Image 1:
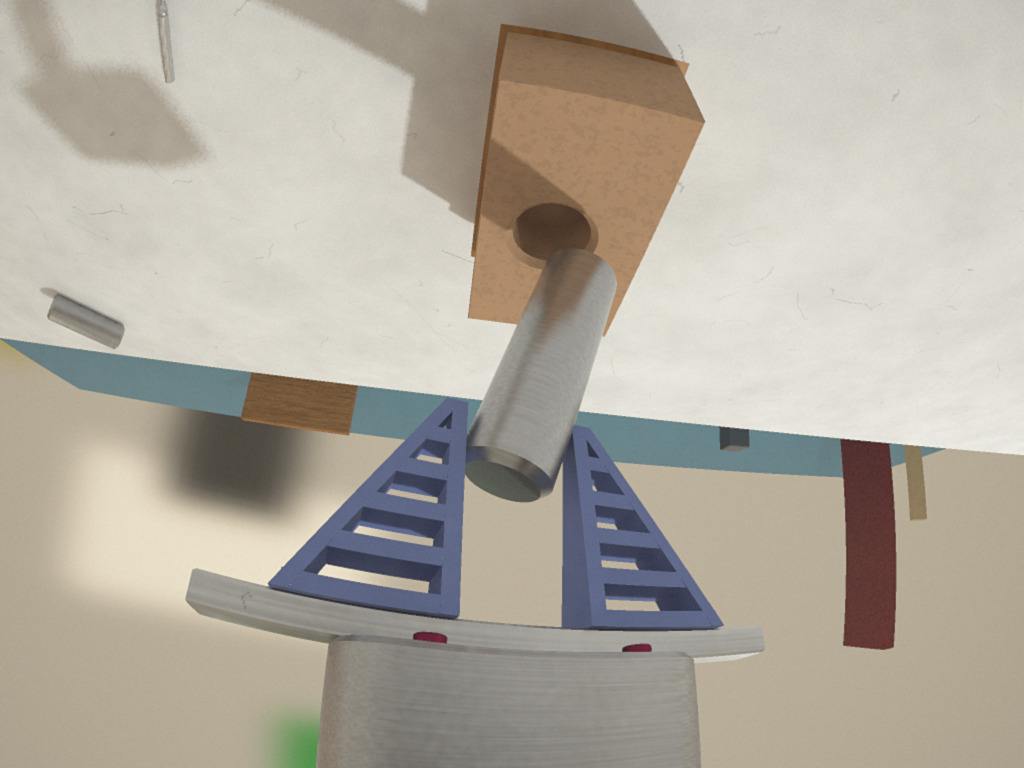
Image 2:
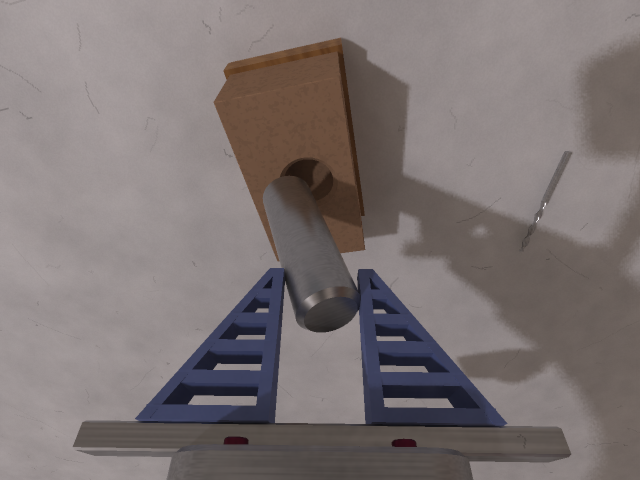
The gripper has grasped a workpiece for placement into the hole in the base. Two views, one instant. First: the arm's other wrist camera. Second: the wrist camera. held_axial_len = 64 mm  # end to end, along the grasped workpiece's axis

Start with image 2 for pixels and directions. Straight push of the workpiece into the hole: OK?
No. Tilt the workpiece's back end 16 degrees left and 3 degrees away from the camera, pivoting on its tip. Shift the workpiece 9.2 mm right. Then push it straight in.
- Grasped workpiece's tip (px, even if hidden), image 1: (581, 274)
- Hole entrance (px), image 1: (551, 238)
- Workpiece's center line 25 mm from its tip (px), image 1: (556, 340)
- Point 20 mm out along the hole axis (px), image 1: (551, 292)
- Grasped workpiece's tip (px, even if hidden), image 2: (286, 194)
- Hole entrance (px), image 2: (308, 183)
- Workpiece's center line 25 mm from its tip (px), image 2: (299, 231)
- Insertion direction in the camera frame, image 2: [0.01, -0.69, 0.72]
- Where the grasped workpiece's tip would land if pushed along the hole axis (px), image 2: (287, 182)
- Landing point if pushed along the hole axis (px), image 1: (580, 249)
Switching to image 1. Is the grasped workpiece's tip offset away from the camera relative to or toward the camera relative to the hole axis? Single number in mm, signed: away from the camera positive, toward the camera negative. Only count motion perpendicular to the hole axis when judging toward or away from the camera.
4.6
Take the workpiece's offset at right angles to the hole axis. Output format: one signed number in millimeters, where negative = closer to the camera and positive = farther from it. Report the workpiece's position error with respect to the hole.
4.6
